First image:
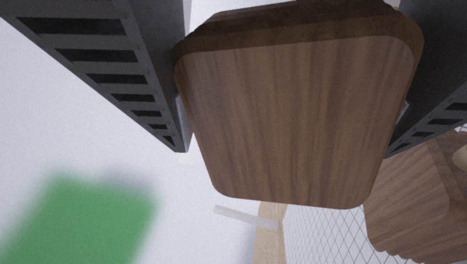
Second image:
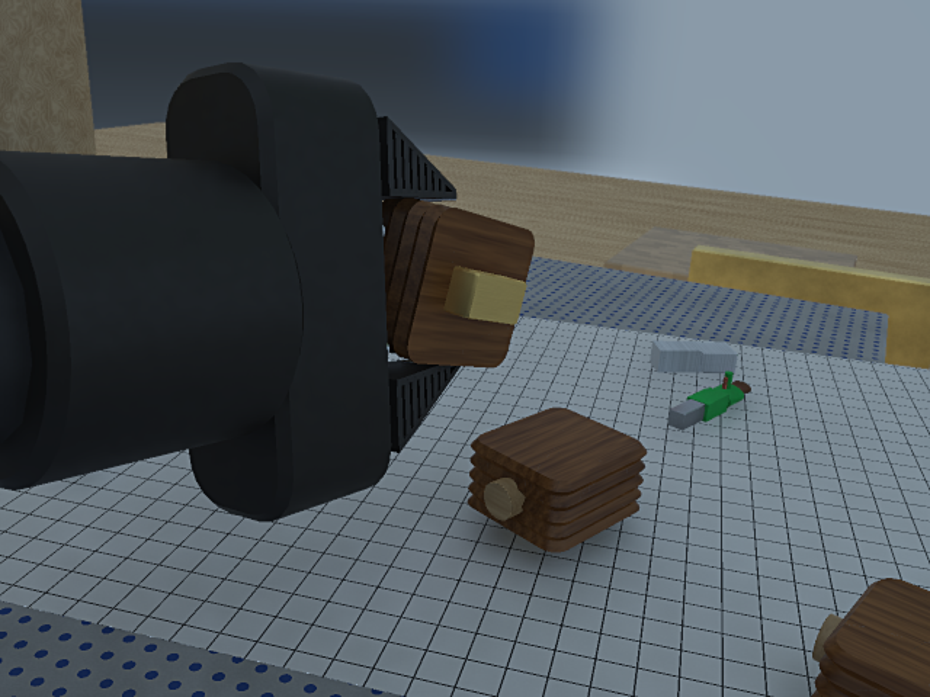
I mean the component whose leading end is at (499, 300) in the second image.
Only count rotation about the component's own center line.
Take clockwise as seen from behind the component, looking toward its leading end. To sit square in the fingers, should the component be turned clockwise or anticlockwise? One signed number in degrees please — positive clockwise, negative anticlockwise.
11
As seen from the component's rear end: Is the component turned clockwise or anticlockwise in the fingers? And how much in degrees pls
11° anticlockwise
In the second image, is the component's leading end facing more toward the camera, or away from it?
Toward
